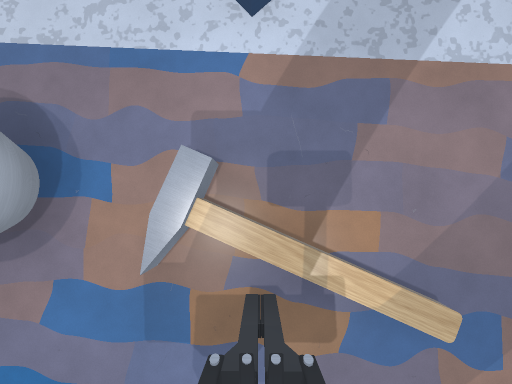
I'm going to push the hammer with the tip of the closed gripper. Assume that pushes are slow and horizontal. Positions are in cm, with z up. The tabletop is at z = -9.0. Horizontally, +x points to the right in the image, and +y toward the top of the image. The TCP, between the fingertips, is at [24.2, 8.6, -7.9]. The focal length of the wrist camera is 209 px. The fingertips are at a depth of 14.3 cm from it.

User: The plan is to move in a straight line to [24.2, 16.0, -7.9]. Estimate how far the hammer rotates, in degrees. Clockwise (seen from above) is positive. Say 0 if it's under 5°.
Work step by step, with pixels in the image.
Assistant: The push goes from [260, 300] to [260, 191].
In the image, it goes mostly up.
The center of mass is at [197, 208].
The push's line passes right of the center of mass.
Pushing up, right of the center of mass, turns it counterclockwise.
Answer: -45

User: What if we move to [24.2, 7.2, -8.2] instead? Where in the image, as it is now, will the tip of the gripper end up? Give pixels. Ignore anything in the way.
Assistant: [260, 319]
